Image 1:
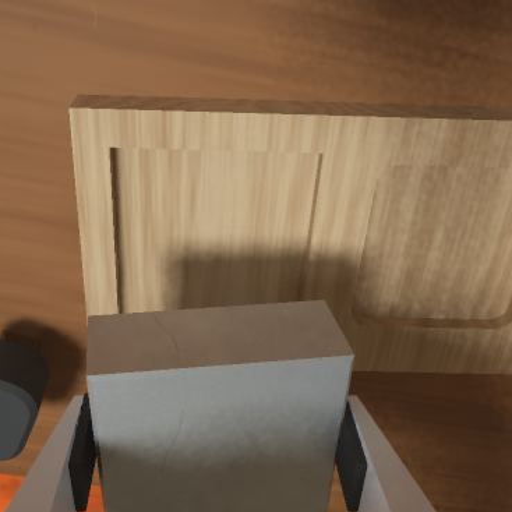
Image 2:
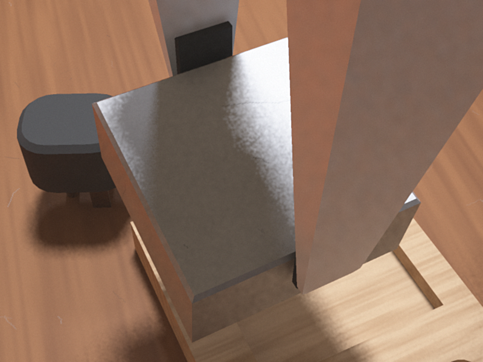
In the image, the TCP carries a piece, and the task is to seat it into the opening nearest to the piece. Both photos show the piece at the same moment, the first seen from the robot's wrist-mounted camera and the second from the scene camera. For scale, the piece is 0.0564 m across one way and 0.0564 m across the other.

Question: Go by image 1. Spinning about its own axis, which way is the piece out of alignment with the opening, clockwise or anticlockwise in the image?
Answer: It's out anticlockwise.

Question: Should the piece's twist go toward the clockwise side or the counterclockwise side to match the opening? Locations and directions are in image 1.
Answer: clockwise

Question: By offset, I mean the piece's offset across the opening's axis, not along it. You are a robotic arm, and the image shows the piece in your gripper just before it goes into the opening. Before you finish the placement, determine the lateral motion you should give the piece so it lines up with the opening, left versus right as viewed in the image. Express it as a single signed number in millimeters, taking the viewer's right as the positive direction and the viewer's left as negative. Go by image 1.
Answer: +2.5 mm

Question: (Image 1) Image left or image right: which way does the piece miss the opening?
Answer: Image left

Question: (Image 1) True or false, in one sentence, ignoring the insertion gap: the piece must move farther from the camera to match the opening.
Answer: False, it must not move farther from the camera.

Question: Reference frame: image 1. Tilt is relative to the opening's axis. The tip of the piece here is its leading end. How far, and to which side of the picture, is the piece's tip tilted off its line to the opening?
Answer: 7.3° to the left
